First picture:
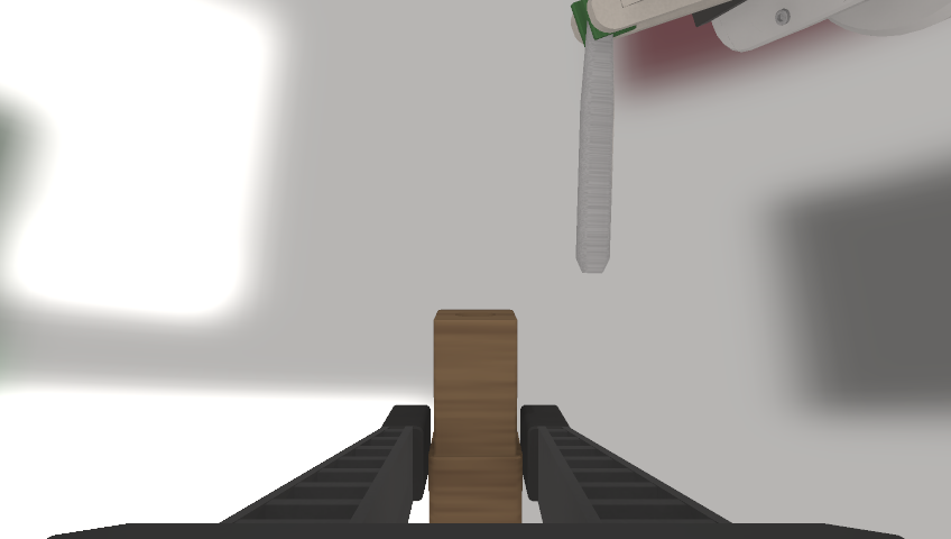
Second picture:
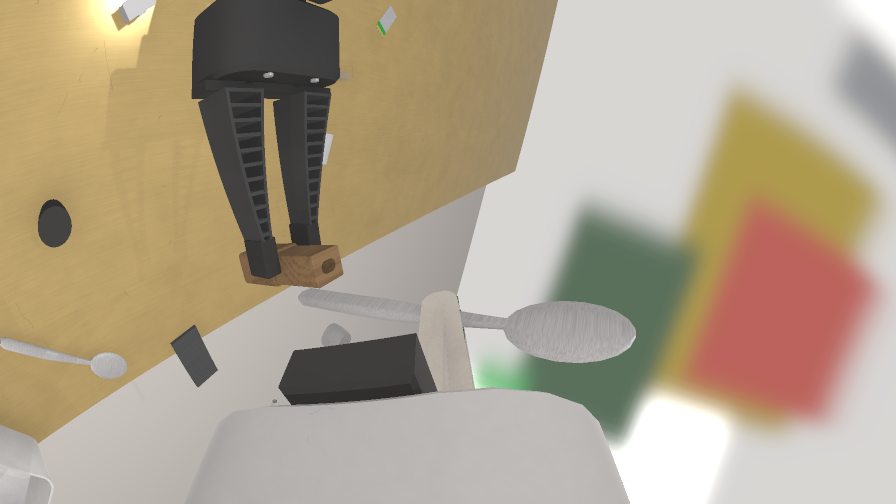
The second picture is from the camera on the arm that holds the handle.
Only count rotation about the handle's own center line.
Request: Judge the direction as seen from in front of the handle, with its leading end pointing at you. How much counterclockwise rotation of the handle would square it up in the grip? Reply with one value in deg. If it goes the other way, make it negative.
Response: -1
